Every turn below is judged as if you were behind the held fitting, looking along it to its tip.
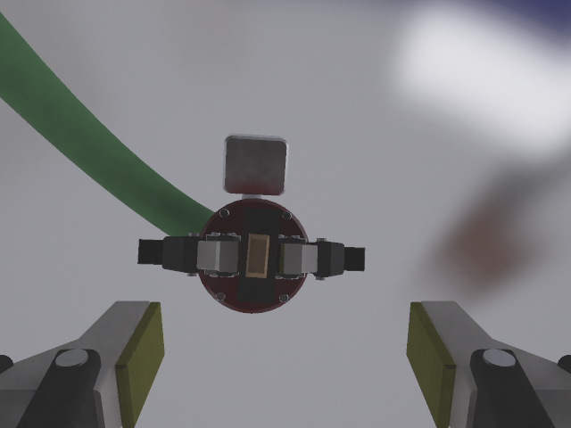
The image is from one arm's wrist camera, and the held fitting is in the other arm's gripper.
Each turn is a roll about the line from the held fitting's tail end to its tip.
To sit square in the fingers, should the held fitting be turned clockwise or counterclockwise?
clockwise

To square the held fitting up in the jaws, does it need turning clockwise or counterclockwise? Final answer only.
clockwise

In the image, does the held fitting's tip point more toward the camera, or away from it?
toward
